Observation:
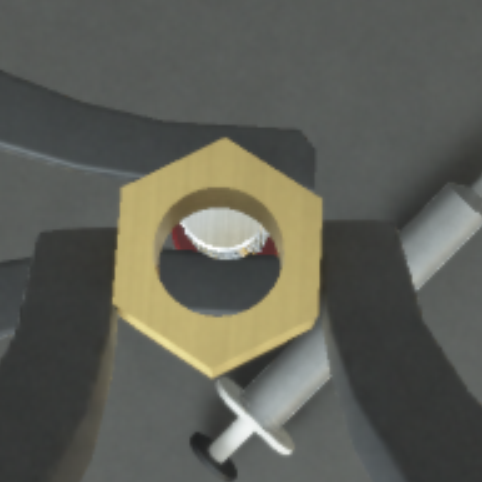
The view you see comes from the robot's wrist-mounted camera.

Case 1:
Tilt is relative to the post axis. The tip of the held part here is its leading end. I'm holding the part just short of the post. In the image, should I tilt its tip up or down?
Up
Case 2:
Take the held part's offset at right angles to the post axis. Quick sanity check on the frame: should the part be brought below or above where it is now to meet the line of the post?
Above
